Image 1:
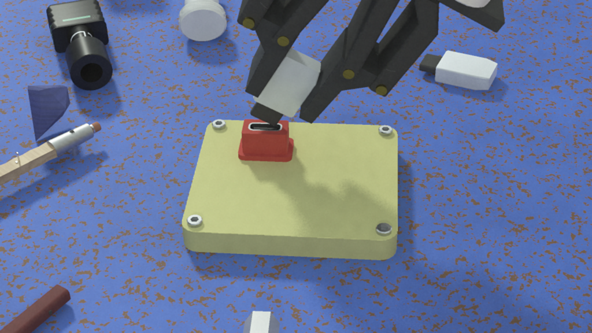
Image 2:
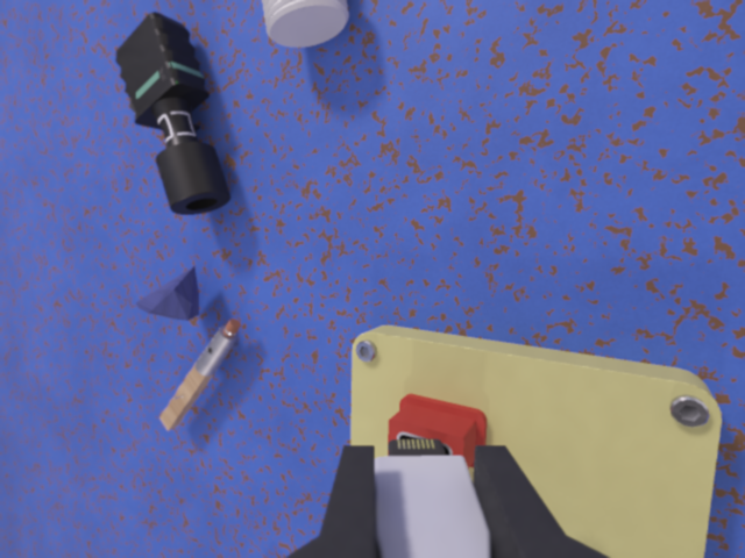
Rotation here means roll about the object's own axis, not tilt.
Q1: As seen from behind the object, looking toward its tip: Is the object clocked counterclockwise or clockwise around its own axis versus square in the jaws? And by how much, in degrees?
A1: counterclockwise, 1°
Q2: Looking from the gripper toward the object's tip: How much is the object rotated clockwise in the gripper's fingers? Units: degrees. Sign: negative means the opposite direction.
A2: -1
